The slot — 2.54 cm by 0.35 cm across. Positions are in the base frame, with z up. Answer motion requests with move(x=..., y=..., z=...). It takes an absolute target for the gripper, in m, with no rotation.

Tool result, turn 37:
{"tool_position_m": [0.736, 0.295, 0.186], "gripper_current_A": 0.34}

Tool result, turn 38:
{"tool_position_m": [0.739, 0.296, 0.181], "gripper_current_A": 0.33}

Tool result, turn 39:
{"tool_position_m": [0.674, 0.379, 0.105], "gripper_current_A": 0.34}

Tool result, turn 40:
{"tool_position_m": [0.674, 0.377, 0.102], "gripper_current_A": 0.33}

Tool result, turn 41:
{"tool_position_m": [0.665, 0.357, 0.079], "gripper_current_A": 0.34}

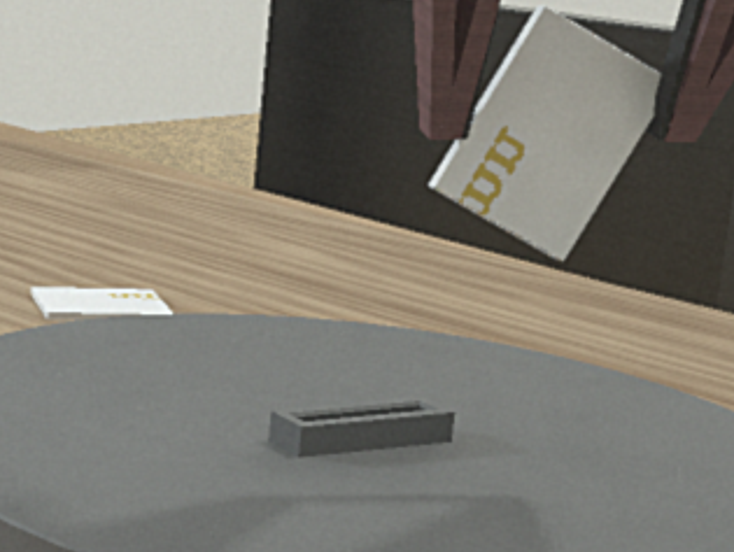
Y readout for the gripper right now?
0.357 m
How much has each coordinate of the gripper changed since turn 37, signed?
[-0.071, 0.062, -0.107]
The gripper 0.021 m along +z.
move(x=0.665, y=0.357, z=0.100)
